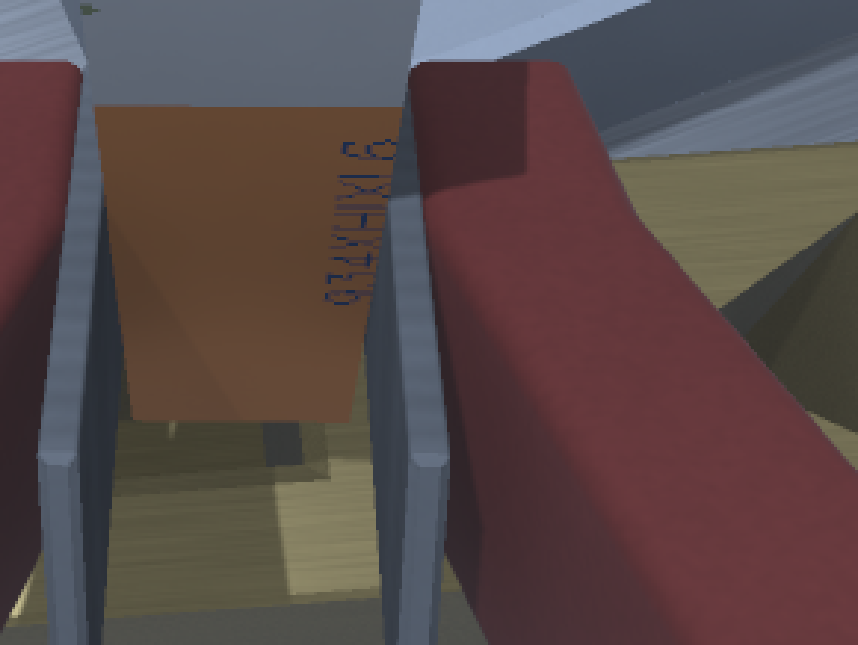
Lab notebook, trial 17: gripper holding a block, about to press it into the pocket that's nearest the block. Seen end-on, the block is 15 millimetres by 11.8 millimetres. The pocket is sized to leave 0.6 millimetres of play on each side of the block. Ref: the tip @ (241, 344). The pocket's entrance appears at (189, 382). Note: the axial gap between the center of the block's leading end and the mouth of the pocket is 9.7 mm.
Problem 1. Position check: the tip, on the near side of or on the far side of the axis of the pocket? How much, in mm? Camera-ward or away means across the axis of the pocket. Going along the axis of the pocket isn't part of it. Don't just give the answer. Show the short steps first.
Tip at (241, 344), pocket at (189, 382)
Gap along the axis ≈ 9.7 mm
Pushed straight in, it lands at (234, 381)
Its miss has a component of 8.2 px to the far side
Scale that way ≈ 12.96 px/mm
Offset = 8.2 / 12.96 = 0.6 mm
=> far side, 0.6 mm
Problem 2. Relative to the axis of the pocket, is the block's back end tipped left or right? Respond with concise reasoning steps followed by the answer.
Tip at (241, 344)
50 mm back along its center line: (247, 13)
If it were straight, that would be at (291, 63)
The difference has a component of 49.8 px left
At about 20.11 px/mm, that's 49.8 / 20.11 = 2.5 mm
Its back end leans asin(2.5 / 50) = 3° that way, so its tip points right
=> left
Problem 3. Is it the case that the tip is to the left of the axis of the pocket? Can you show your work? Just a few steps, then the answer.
Tip at (241, 344), pocket at (189, 382)
Gap along the axis ≈ 9.7 mm
Pushed straight in, it lands at (234, 381)
Its miss has a component of 45.0 px right
Scale that way ≈ 13.42 px/mm
Offset = 45.0 / 13.42 = 3.4 mm
=> no
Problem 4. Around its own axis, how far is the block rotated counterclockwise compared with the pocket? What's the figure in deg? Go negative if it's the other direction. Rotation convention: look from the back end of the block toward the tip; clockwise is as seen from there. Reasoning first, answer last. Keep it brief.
Across its tip, its midline runs from (145, 344) to (337, 345)
Matched to the pocket, that would run from (146, 353) to (336, 336)
So it's rolled about 6° clockwise
=> -6
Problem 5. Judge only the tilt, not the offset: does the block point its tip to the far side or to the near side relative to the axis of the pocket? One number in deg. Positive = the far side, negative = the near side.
-3
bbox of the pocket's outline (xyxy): [75, 292, 305, 475]
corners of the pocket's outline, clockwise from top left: (75, 308), (288, 292), (305, 459), (87, 475)
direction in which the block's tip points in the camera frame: [0.02, 0.38, 0.93]
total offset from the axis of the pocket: 3.4 mm
